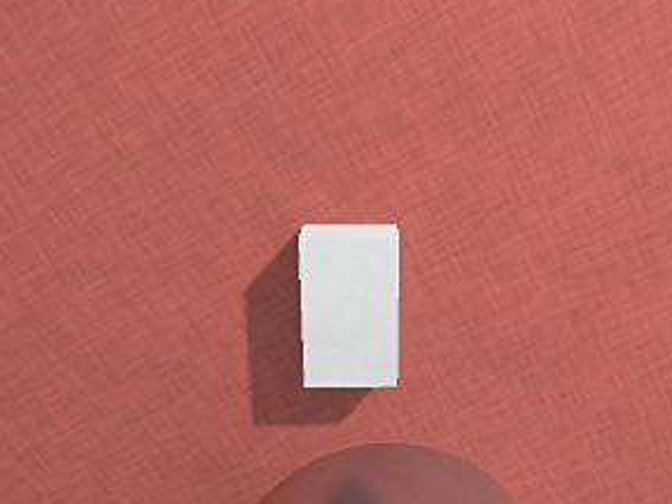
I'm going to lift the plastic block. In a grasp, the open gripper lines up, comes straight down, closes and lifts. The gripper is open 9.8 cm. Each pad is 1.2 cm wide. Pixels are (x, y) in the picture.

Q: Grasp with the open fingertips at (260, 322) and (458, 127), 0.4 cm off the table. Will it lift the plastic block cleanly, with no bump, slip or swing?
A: No
